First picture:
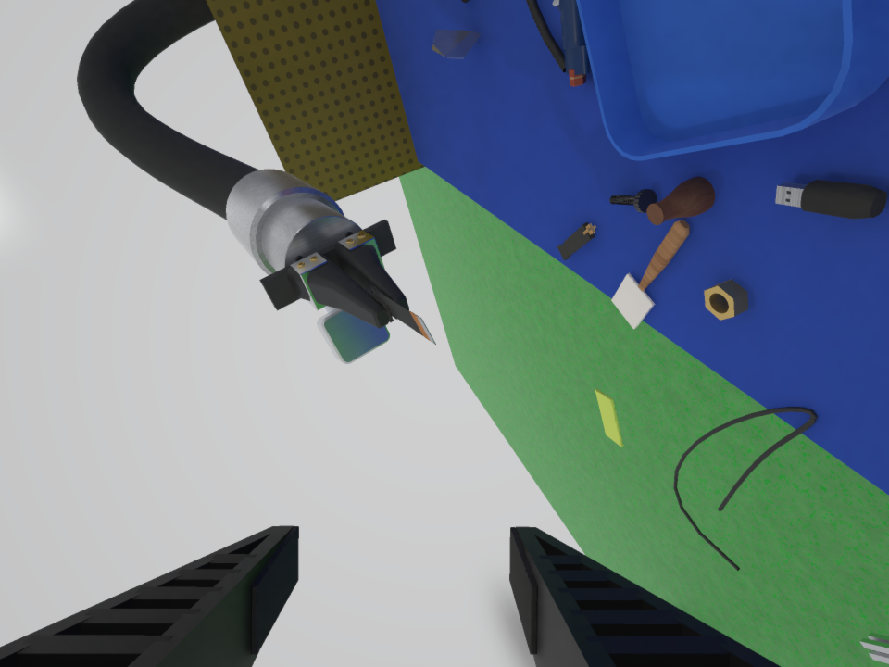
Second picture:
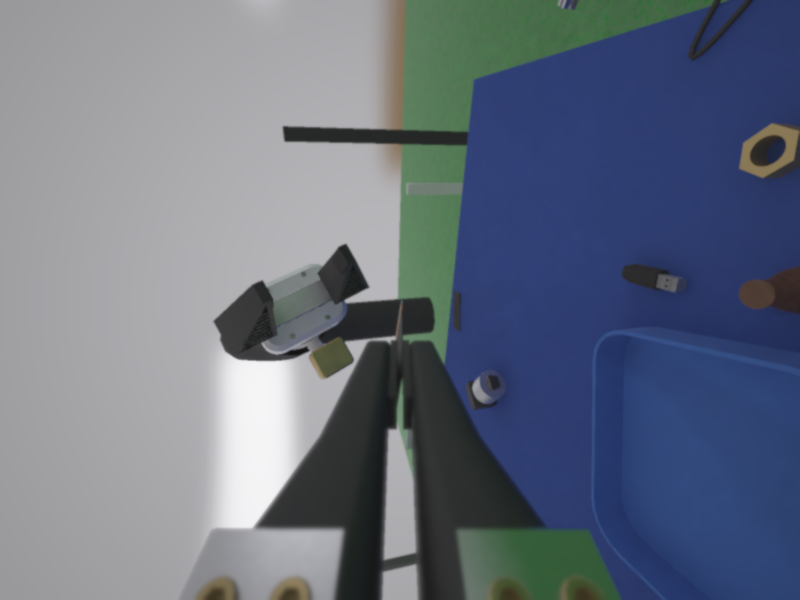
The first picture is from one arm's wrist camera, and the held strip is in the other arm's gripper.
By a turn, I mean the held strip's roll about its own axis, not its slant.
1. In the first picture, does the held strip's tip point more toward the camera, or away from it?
toward
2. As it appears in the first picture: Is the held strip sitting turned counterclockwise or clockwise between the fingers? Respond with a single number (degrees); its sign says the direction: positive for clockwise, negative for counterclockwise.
-8
